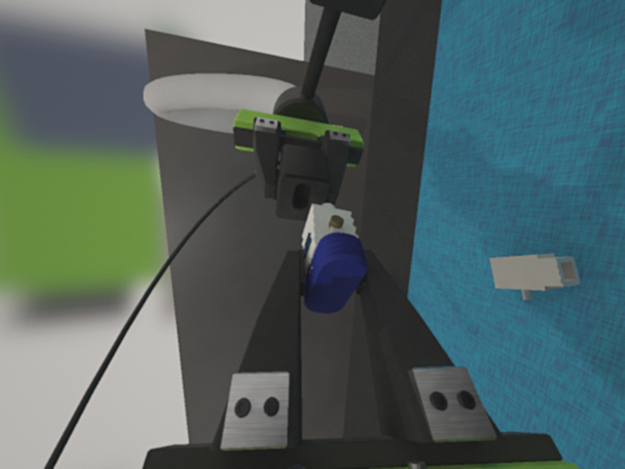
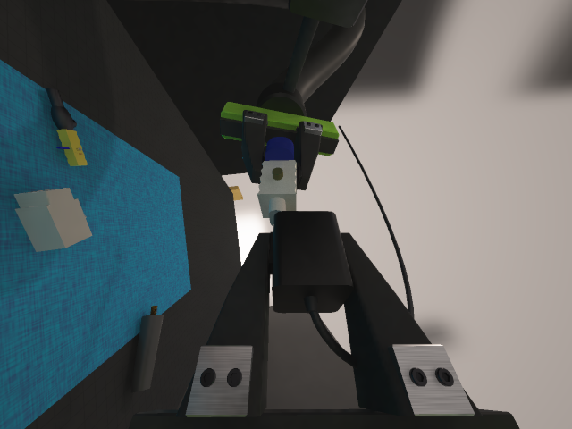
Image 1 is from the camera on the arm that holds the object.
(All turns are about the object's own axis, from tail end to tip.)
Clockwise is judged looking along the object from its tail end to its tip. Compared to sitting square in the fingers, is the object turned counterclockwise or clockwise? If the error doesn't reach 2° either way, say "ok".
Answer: clockwise

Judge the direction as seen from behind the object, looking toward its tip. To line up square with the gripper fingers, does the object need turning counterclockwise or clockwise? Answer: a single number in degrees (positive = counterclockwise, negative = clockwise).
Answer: 14
